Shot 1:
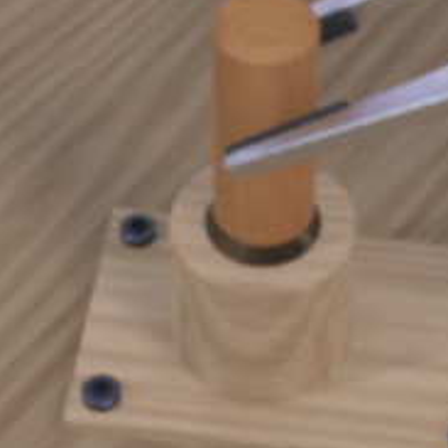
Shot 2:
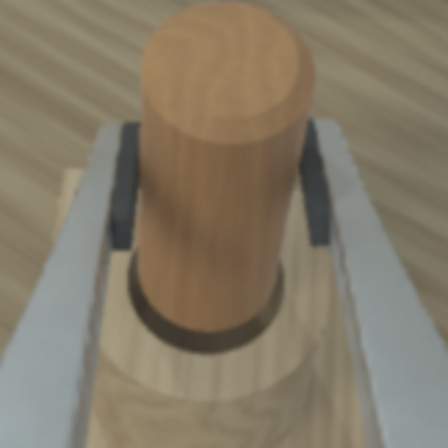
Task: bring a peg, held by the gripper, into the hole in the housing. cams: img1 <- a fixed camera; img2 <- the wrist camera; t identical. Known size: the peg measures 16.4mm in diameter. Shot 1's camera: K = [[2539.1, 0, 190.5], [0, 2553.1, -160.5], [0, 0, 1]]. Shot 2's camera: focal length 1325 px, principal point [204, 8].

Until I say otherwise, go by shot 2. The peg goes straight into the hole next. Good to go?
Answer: Yes. It's lined up and straight, so push it straight in.
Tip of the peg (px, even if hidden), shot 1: [263, 213]
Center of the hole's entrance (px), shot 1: [262, 221]
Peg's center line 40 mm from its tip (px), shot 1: [265, 36]
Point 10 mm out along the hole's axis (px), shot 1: [263, 180]
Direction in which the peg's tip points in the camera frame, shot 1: [0.01, 0.76, 0.65]
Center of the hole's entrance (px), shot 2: [206, 279]
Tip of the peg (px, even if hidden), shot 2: [206, 272]
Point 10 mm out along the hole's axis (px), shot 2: [209, 240]
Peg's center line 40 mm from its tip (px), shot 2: [227, 82]
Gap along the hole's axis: 2.0 mm
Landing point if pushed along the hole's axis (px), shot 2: [206, 280]
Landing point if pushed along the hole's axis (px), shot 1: [263, 221]
